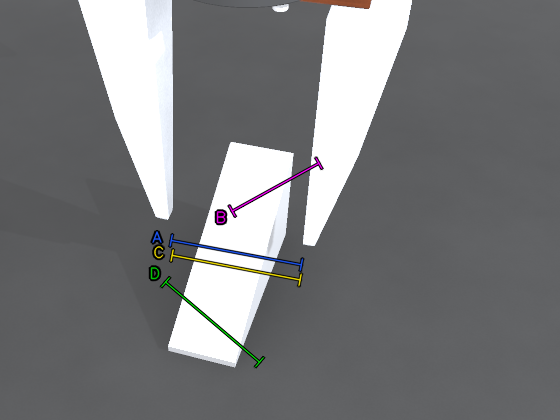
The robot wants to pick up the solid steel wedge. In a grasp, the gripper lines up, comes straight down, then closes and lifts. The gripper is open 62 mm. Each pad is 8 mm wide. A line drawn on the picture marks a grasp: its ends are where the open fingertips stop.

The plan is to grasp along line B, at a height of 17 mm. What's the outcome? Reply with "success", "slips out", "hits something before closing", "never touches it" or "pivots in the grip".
hits something before closing
